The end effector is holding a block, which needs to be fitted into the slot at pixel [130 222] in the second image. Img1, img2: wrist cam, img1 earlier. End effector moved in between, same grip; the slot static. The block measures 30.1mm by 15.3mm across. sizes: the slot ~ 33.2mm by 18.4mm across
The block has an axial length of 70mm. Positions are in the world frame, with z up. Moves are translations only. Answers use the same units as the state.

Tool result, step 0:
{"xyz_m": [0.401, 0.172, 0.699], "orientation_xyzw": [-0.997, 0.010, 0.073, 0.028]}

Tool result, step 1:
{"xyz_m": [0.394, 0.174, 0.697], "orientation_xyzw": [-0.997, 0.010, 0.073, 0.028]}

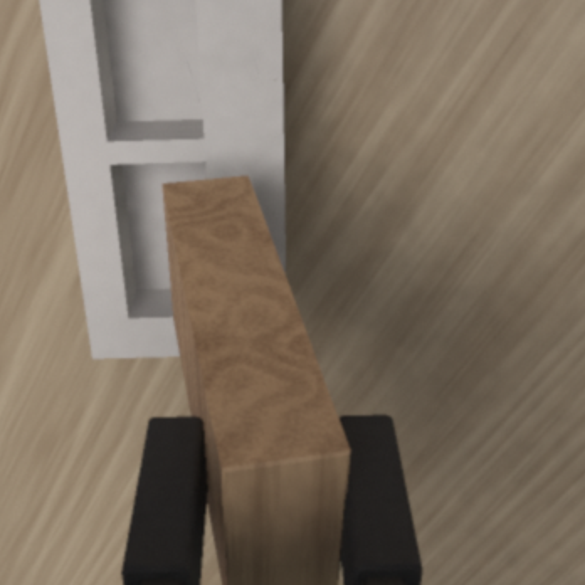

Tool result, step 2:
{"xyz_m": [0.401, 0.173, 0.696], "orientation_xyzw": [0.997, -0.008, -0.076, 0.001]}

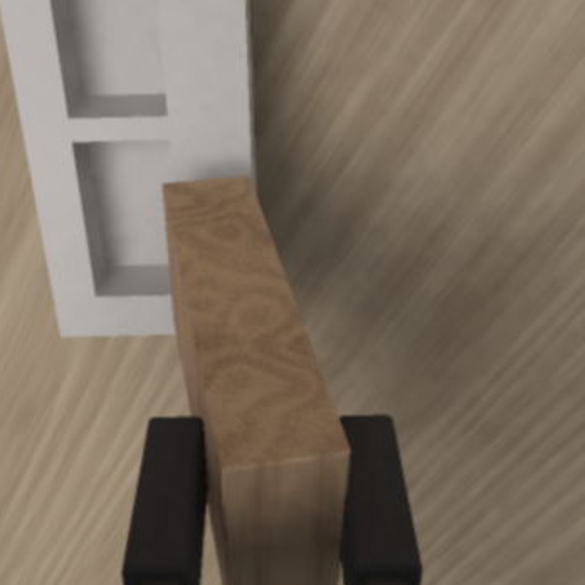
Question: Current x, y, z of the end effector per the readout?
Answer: [0.401, 0.173, 0.696]

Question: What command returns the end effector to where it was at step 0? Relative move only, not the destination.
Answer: [0.000, -0.001, 0.003]
